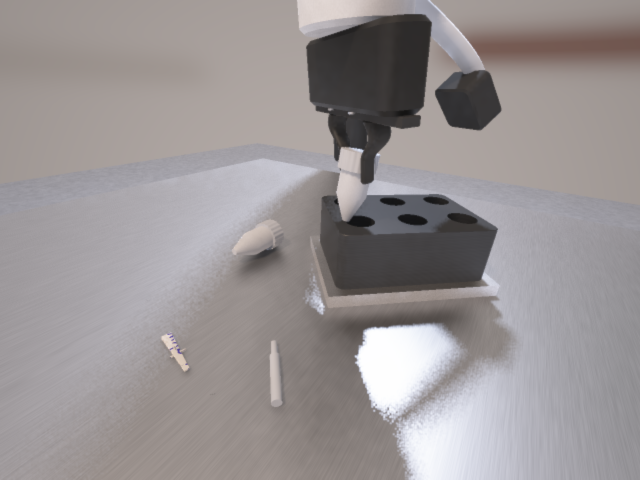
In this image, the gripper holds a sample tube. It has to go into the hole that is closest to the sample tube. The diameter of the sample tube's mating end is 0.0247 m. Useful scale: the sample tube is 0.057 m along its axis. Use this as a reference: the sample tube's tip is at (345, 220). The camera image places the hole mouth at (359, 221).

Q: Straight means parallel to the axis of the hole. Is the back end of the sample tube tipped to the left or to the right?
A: right

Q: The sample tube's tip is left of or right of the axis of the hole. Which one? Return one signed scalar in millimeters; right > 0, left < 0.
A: -12

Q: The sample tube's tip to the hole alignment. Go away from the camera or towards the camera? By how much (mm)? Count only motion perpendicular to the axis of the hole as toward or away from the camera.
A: Can't tell exactly from this view: somewhere between 3 mm towards and 6 mm away. I'd look again from closer, or from another side.

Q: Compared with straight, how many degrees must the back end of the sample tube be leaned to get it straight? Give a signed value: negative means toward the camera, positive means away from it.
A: -4°

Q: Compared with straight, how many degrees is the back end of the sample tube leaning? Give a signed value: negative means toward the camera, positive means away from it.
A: +4°

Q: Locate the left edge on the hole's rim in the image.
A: (344, 219)

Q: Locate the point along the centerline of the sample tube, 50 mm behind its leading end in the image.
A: (358, 160)

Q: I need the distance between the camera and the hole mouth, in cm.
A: 25.8 cm

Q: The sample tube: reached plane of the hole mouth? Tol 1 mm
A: yes

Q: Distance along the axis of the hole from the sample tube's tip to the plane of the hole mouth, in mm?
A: 1 mm

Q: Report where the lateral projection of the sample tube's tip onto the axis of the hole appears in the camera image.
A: (359, 220)

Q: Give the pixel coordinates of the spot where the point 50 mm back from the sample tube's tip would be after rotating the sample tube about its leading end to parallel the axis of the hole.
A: (350, 160)

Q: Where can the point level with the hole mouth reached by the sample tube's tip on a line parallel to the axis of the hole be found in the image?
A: (345, 220)
